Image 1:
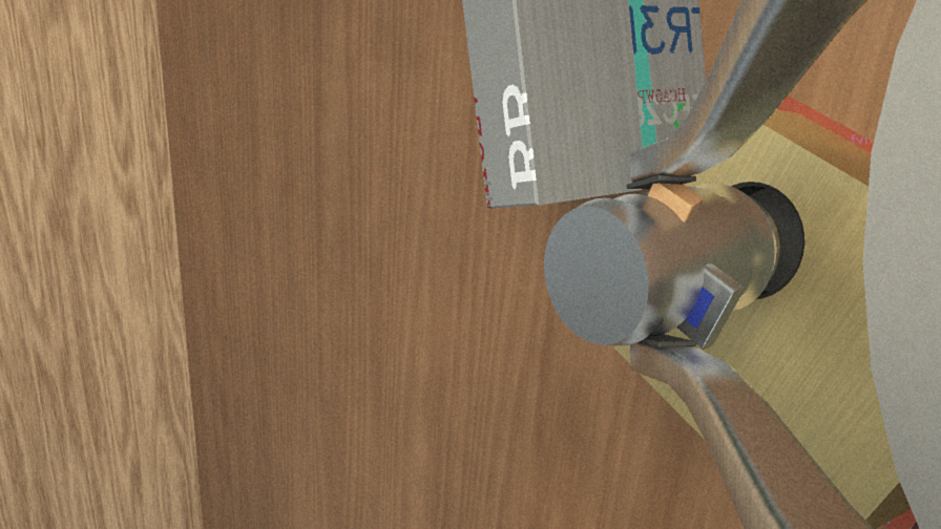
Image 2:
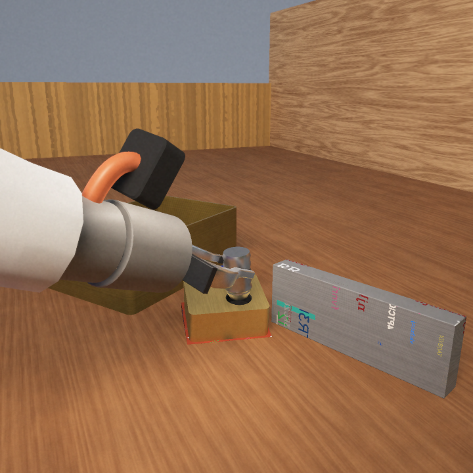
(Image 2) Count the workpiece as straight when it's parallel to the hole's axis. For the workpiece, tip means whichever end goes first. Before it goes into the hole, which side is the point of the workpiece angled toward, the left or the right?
It's angled toward the right.
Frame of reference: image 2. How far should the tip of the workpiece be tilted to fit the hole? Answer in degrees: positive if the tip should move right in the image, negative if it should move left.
-4°
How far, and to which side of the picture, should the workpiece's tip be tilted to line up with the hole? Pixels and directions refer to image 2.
4° to the left
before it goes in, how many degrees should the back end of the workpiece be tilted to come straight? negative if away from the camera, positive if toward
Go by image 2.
+4°
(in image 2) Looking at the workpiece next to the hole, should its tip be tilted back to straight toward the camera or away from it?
Its tip should be tilted back away from the camera.
